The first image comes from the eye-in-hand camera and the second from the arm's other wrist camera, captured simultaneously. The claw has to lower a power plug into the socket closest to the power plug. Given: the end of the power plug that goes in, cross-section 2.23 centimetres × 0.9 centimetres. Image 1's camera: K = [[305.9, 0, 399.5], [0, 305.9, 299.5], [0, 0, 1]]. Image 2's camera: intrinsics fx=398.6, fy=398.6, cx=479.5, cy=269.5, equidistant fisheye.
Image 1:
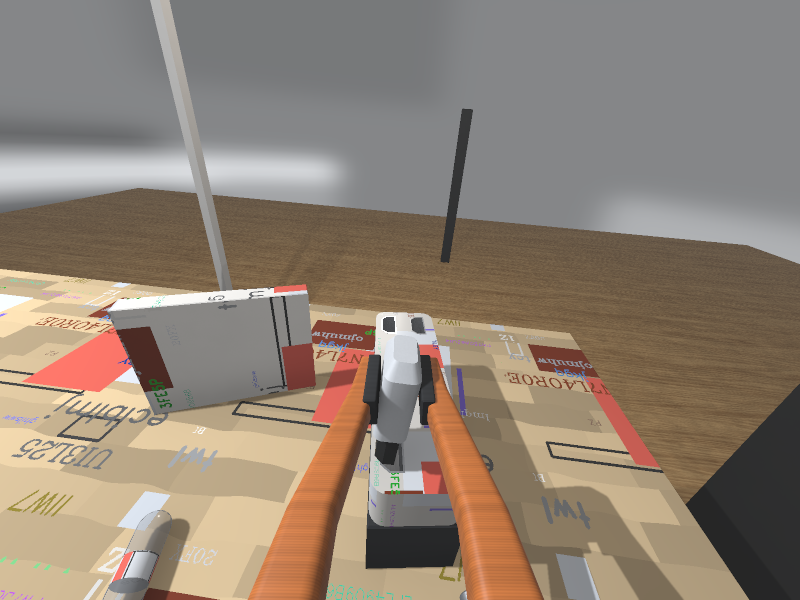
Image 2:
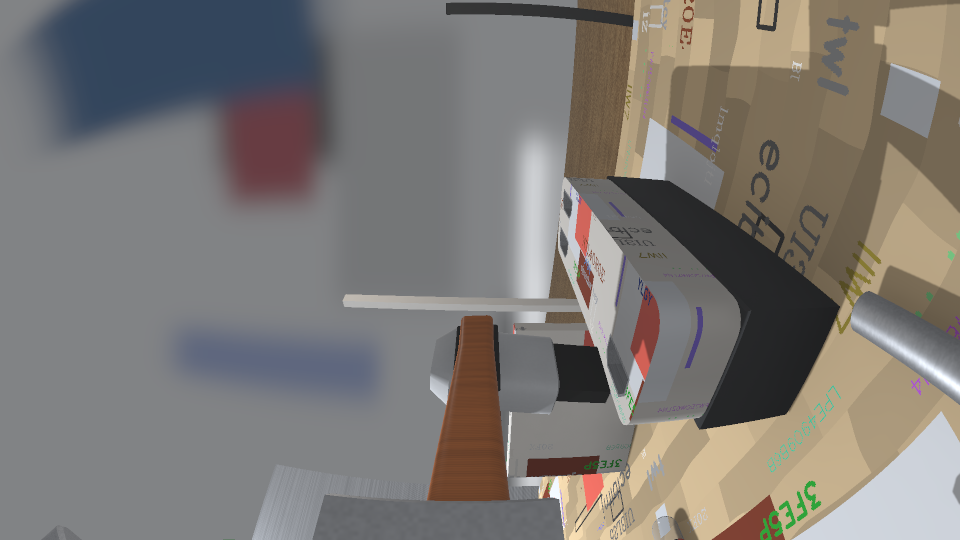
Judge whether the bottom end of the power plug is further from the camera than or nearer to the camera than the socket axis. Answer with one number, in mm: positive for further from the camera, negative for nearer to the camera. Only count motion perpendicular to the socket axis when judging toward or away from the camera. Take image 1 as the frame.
-0.8
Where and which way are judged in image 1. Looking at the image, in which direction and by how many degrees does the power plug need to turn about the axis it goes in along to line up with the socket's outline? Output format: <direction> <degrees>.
counterclockwise 3.0
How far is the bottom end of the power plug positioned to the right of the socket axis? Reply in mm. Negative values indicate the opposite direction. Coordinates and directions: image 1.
-3.6
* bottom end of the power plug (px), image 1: (385, 442)
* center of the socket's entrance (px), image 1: (391, 448)
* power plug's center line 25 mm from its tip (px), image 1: (393, 405)
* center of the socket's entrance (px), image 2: (615, 368)
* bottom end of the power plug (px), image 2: (600, 377)
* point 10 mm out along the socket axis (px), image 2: (588, 369)
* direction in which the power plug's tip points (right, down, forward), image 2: [0.99, 0.11, 0.02]
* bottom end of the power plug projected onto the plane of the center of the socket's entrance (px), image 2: (614, 377)
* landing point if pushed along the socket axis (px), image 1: (384, 449)
